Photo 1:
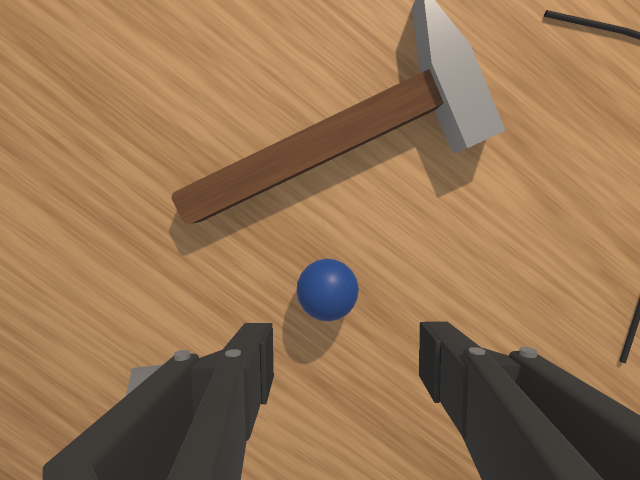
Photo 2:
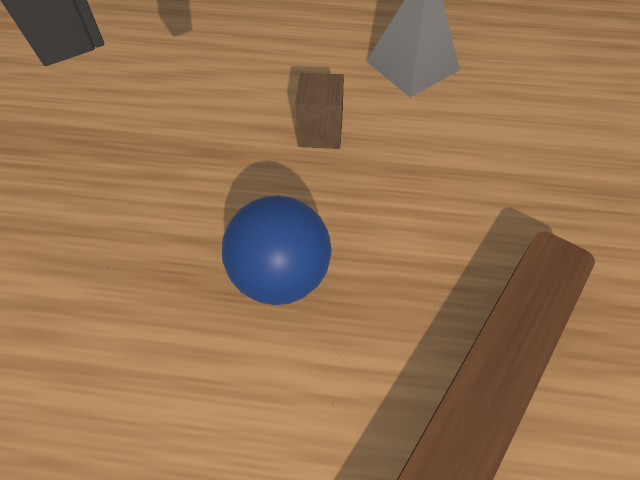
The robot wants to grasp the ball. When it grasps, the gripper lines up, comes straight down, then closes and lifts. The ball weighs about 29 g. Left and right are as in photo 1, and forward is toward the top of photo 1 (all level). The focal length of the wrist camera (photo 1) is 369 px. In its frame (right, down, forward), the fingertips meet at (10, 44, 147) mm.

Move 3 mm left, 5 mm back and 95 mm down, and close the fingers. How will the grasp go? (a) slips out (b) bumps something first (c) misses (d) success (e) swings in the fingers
c

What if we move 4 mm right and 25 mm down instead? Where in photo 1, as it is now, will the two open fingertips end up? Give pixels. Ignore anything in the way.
(288, 328) and (412, 327)

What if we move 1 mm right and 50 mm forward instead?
(273, 224) and (424, 222)

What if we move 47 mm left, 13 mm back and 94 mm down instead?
(219, 311) and (308, 310)

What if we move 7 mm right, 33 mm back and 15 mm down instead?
(294, 408) and (424, 407)
